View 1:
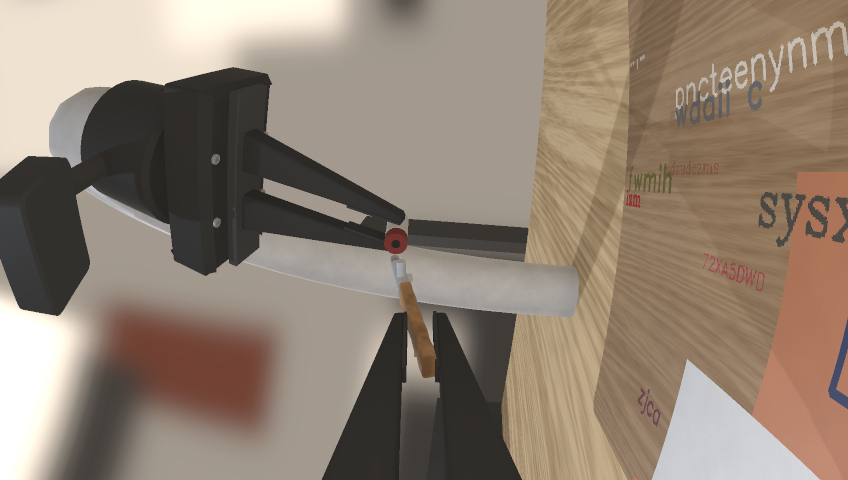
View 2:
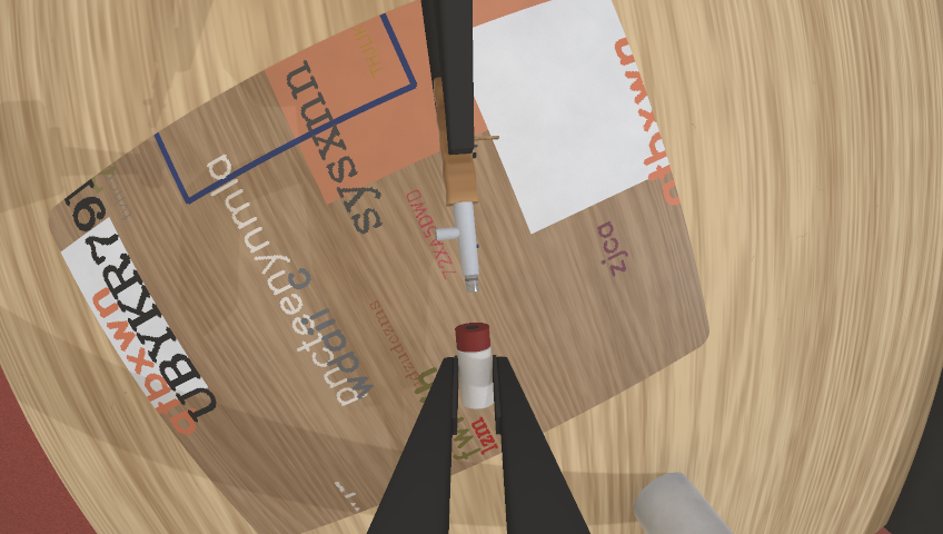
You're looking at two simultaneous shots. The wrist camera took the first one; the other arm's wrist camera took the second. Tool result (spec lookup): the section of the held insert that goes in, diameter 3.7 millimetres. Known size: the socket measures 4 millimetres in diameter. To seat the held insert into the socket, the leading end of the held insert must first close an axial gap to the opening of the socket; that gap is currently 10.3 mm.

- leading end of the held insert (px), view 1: [394, 258]
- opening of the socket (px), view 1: [395, 244]
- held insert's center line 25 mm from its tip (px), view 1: [405, 292]
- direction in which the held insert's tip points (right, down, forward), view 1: [-0.21, -0.45, 0.87]
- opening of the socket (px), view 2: [472, 327]
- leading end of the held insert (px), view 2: [472, 291]
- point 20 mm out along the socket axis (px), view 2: [466, 258]
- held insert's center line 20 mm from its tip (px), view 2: [464, 222]
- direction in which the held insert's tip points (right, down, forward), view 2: [0.12, 0.99, -0.03]
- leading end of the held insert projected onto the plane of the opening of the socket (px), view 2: [475, 326]
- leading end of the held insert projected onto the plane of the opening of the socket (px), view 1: [395, 246]

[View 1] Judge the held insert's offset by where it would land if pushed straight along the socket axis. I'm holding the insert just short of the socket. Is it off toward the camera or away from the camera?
It's off away from the camera.

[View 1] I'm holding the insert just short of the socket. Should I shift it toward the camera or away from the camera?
I should shift it toward the camera.

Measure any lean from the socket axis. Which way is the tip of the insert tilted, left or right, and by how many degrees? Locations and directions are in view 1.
Left, 11 degrees
